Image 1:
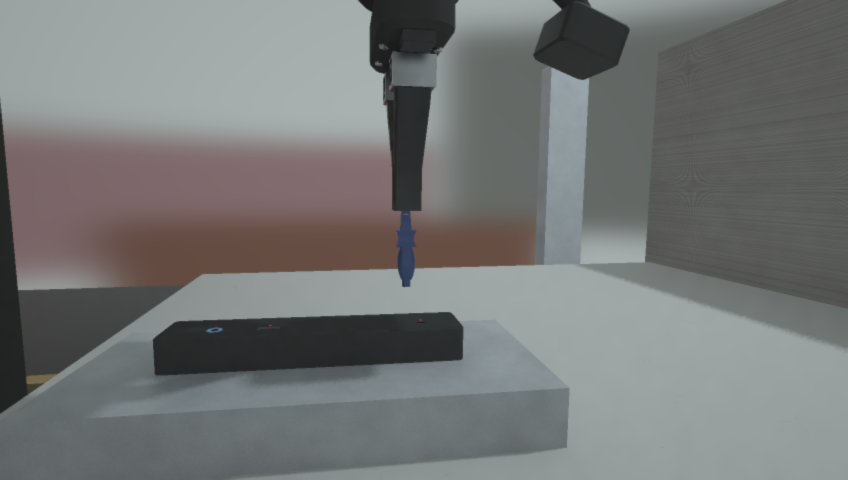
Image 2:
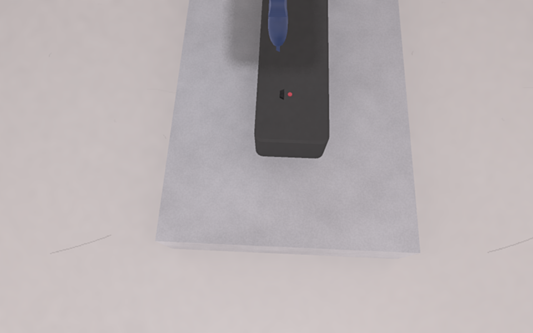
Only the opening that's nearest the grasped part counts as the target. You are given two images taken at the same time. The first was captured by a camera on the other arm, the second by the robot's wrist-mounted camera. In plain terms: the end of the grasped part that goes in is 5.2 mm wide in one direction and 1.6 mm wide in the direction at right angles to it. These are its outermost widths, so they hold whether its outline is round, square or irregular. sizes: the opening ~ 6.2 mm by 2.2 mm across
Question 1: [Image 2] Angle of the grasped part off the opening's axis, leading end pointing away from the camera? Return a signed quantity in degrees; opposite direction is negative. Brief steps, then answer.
Leading end at [278, 47]
20 mm back along its center line: [277, 13]
If it were straight, that would be at [279, 14]
The difference has a component of 0.9 px away from the camera
At about 2.12 px/mm, that's 0.9 / 2.12 = 0.4 mm
Its top leans asin(0.4 / 20) = 1° that way, so its leading end points toward the camera
Final answer: -1
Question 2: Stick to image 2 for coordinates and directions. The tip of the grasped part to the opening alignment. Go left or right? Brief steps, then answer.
Leading end at [278, 47], opening at [281, 94]
Gap along the axis ≈ 23.5 mm
Pushed straight in, it lands at [276, 76]
Its miss has a component of 6.0 px left
Scale that way ≈ 2.03 px/mm
Offset = 6.0 / 2.03 = 3.0 mm
Final answer: Right
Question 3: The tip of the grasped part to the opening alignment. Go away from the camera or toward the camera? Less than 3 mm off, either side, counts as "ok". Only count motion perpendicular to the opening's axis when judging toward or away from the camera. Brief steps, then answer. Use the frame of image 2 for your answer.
Image 2: leading end at [278, 47], opening at [281, 94]
Image 1: leading end at [406, 286], opening at [421, 322]
Let g be the gap along the axis, d the offset away from image 2's camera, and s the offset to the right in image 2
s ≈ -2.9 mm
In image 2 it looks 20.0 mm out along the axis: 0.5 g + 0.87 d + 0.01 s = 20.0
In image 1 it looks 21.3 mm out along the axis: 0.96 g - 0.04 d + 0.28 s = 21.3
Solving: g = 23.4 mm, d = 9.6 mm
Final answer: Toward
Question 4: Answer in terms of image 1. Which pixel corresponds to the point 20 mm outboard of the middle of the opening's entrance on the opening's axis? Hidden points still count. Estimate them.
[421, 291]
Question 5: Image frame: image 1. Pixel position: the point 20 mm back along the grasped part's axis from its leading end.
[406, 254]
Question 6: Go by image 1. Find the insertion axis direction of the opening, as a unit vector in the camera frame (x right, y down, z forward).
[-0.01, 0.99, 0.11]
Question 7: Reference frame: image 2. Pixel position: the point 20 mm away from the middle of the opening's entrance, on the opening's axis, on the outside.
[283, 71]
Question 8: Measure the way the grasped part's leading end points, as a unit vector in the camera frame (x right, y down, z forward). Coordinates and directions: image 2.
[0.03, 0.34, 0.94]
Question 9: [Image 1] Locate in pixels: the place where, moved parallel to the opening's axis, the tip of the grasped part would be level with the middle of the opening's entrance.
[406, 324]
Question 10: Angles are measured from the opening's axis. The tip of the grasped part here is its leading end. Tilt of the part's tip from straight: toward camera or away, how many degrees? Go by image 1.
Away, 2°
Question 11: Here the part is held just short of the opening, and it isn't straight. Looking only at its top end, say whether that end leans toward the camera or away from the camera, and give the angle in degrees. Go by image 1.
Toward the camera, 2°
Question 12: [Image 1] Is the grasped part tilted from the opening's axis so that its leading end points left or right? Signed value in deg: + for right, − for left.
1
